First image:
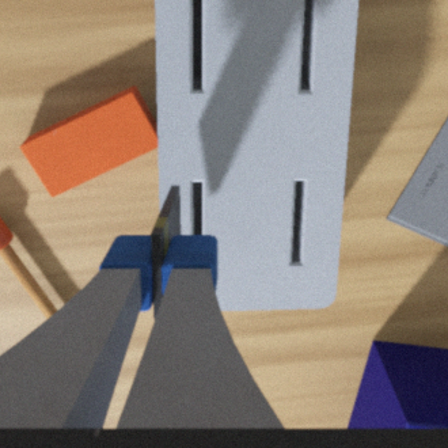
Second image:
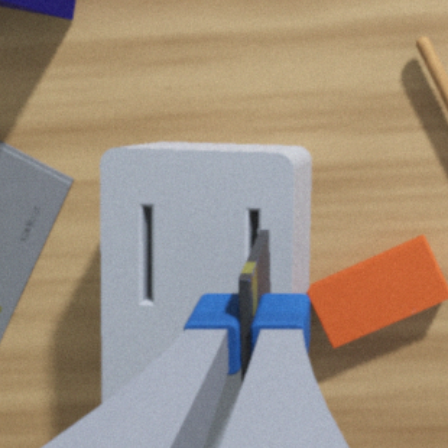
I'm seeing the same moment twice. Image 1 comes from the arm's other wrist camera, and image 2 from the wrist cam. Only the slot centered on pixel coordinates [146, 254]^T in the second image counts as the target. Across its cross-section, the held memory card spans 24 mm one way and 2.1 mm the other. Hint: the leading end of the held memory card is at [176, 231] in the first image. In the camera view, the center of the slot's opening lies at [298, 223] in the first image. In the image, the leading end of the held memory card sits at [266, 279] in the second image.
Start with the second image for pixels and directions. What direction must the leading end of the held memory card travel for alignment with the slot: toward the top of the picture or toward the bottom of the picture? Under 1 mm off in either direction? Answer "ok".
Up
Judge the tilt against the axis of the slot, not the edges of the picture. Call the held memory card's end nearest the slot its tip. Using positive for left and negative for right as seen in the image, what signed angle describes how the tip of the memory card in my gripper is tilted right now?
5°
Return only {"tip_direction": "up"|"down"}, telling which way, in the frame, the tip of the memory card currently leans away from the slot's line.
{"tip_direction": "up"}
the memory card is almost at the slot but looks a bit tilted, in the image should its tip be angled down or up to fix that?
its tip should be angled down.
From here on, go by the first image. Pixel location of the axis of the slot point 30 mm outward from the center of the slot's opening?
[319, 285]
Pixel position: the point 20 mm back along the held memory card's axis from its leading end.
[166, 265]
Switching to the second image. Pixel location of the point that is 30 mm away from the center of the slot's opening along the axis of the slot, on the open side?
[90, 285]
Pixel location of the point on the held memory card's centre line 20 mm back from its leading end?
[254, 313]
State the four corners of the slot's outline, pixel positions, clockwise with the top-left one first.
[141, 206], [150, 206], [151, 302], [141, 302]
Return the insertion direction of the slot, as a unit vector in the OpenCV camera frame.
[0.08, -0.09, 0.99]
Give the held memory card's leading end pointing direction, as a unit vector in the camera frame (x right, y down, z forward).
[0.00, -0.20, 0.98]
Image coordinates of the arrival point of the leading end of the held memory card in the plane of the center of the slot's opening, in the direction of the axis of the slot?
[272, 270]
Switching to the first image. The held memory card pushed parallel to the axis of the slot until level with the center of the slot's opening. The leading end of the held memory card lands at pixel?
[177, 216]
